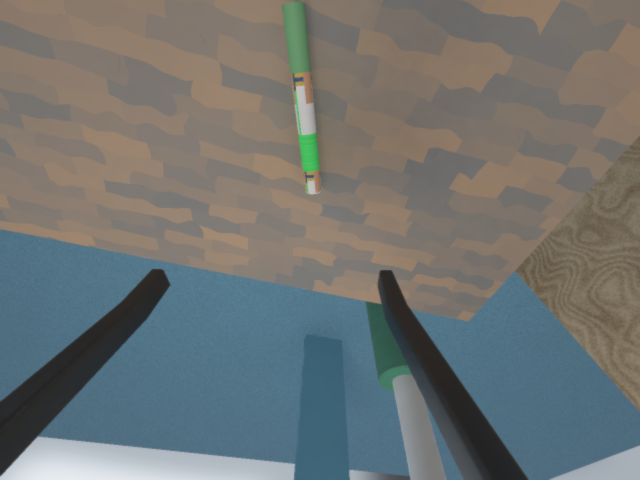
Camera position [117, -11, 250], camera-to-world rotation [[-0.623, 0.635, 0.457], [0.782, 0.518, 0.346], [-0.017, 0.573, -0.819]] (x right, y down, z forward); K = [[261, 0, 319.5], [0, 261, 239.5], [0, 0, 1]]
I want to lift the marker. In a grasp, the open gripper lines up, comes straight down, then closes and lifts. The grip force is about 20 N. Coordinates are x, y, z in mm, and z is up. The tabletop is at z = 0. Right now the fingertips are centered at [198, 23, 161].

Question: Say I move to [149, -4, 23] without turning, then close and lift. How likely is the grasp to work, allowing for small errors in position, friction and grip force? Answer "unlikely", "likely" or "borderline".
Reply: unlikely

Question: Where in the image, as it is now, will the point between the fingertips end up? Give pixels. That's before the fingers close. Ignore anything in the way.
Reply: [306, 102]

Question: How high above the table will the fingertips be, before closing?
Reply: 23 mm

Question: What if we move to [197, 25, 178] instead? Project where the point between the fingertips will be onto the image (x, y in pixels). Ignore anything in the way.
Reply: [271, 308]

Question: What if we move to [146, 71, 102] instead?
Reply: [398, 201]

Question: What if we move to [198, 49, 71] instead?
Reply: [319, 214]

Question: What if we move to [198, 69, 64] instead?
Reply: [338, 223]
